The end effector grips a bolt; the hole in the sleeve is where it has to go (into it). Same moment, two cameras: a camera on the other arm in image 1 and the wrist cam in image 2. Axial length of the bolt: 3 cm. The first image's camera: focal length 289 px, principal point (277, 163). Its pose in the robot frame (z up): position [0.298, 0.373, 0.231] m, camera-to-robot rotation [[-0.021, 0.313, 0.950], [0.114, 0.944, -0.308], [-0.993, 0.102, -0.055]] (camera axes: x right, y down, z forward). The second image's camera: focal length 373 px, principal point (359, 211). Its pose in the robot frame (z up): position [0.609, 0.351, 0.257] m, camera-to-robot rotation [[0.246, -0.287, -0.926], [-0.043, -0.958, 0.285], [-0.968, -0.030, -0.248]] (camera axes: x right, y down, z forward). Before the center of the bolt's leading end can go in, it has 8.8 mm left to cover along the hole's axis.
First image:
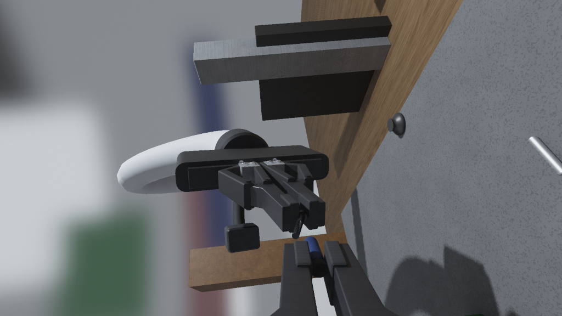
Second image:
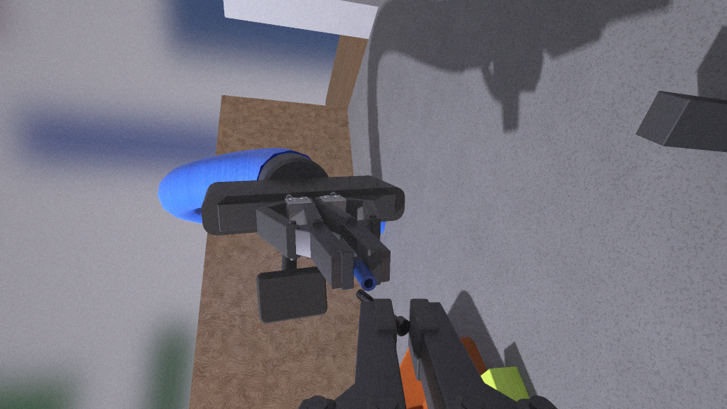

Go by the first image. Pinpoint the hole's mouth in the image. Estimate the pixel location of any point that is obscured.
(310, 243)
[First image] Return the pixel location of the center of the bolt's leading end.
(295, 236)
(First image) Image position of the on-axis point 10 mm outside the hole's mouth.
(307, 234)
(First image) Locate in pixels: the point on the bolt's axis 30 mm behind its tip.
(302, 214)
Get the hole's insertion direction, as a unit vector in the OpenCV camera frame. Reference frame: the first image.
[0.05, 0.22, -0.98]
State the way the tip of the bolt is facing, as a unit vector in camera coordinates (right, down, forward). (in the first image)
[-0.22, 0.21, -0.95]
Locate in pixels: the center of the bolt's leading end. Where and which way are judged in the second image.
(359, 293)
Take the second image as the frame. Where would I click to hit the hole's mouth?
(369, 283)
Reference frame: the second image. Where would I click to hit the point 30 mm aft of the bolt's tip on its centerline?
(403, 328)
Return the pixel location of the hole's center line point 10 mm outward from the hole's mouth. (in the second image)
(375, 293)
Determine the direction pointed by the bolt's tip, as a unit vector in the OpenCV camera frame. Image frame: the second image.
[-0.51, -0.22, 0.83]
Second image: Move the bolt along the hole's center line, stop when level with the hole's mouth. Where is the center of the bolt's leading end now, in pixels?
(354, 284)
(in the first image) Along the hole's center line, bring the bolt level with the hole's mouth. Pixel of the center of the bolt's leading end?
(297, 244)
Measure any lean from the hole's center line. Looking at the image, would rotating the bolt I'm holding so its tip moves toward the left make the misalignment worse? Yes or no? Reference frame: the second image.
Yes
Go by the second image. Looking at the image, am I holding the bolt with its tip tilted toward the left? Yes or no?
Yes
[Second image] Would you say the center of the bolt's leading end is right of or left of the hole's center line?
Left
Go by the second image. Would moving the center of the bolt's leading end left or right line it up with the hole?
Right
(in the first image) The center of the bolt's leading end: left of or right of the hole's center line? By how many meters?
Left, 0.0064 m
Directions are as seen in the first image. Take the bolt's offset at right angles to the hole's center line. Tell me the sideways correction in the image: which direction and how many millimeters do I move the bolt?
Right, 6.4 mm
